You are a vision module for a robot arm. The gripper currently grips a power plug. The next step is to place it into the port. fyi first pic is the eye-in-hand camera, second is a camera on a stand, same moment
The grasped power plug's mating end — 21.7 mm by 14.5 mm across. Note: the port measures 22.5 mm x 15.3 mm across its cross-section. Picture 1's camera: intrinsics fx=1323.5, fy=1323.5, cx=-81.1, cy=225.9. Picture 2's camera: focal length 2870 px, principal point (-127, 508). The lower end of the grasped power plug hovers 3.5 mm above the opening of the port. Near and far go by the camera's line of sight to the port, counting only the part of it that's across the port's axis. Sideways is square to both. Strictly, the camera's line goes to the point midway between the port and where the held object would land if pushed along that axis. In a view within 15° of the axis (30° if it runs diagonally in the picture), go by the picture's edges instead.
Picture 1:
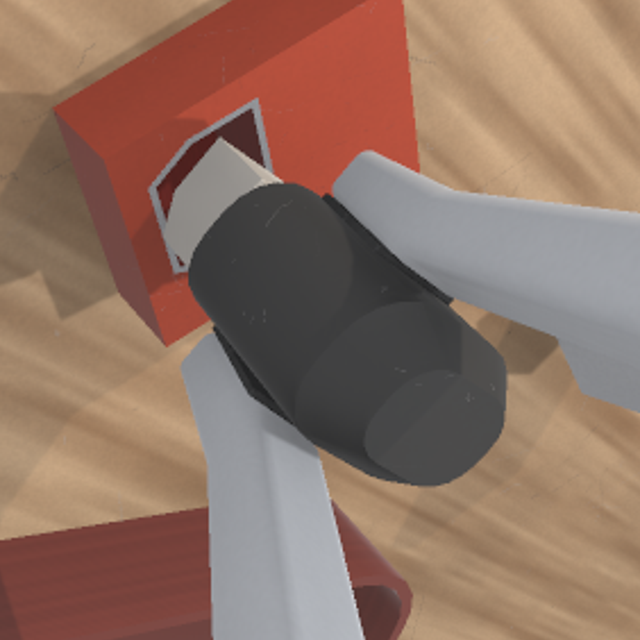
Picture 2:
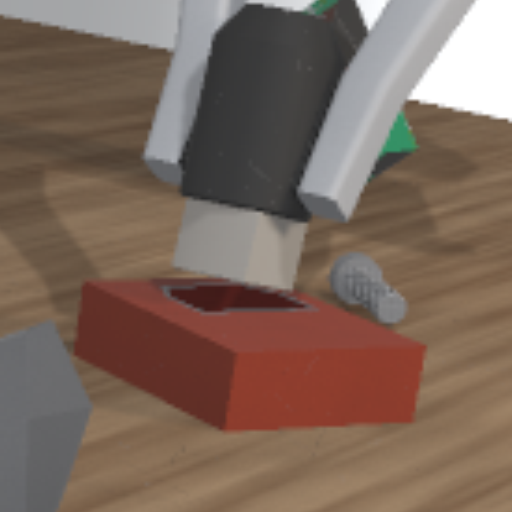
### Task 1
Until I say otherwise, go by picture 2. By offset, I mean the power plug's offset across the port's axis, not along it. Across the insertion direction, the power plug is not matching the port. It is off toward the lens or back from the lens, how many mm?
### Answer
Toward the lens, 1.4 mm.
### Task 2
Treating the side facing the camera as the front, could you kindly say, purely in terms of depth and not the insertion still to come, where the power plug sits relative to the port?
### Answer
In front of it
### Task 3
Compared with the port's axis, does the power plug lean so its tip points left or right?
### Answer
Left
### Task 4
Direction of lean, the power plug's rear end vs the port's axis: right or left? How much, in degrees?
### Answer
Right, 4°
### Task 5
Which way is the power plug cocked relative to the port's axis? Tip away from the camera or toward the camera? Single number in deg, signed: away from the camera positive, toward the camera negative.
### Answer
-11
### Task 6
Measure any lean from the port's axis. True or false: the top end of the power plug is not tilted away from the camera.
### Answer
False
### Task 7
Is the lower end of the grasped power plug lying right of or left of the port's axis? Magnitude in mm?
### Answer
Left, 0.9 mm
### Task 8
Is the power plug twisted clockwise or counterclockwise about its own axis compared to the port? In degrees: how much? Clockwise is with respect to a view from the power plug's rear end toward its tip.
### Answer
Counterclockwise, 29°
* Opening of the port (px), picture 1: (216, 198)
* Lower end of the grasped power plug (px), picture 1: (237, 218)
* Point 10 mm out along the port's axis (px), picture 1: (262, 241)
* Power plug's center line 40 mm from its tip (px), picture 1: (409, 402)
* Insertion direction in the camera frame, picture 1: [-0.41, -0.55, 0.73]
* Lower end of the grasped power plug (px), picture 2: (228, 279)
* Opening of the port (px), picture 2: (231, 298)
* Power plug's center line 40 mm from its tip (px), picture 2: (282, 41)
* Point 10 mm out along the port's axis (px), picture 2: (240, 240)
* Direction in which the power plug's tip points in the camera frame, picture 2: [-0.21, 0.97, 0.12]
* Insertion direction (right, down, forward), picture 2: [-0.11, 0.95, 0.30]
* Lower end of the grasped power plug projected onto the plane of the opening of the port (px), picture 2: (225, 299)
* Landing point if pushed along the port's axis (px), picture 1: (222, 204)
